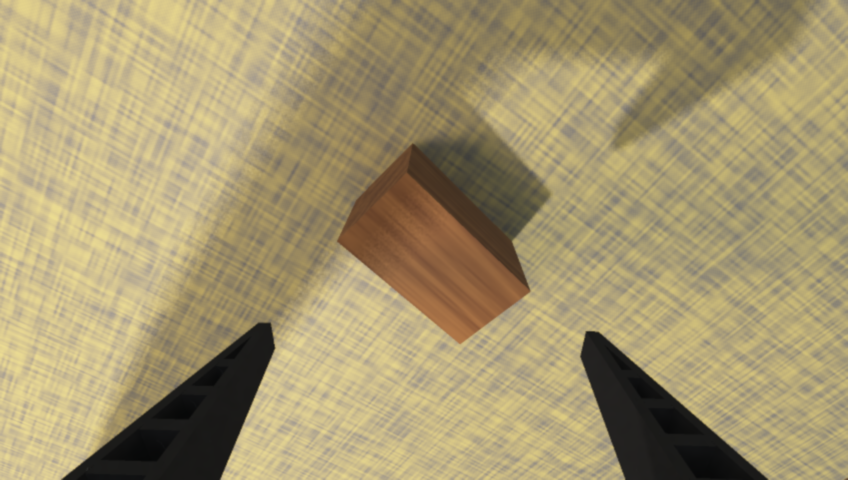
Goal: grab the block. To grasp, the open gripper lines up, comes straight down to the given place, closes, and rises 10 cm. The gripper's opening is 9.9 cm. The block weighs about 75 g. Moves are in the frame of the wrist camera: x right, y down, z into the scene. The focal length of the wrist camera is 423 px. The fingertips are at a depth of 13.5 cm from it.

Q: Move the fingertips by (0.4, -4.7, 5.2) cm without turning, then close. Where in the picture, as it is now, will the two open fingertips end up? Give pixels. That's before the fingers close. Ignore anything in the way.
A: (324, 202) and (548, 207)

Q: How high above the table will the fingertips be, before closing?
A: 1.6 cm

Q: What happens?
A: It's held firmly, and lifts cleanly.

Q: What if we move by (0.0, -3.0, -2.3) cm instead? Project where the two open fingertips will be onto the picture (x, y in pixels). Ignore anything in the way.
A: (241, 244) and (616, 253)

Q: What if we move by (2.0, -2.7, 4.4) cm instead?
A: (357, 247) and (590, 253)

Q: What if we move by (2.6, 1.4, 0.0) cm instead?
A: (353, 379) and (663, 387)

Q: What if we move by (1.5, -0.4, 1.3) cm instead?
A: (328, 314) and (610, 322)
